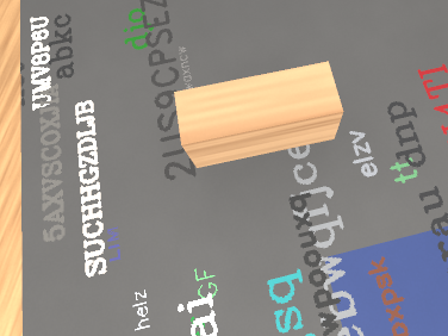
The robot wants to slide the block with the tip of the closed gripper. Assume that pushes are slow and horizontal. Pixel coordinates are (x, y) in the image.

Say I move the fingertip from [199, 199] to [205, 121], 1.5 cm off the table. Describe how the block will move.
It slides, and turns clockwise by about 35° (seen from above).
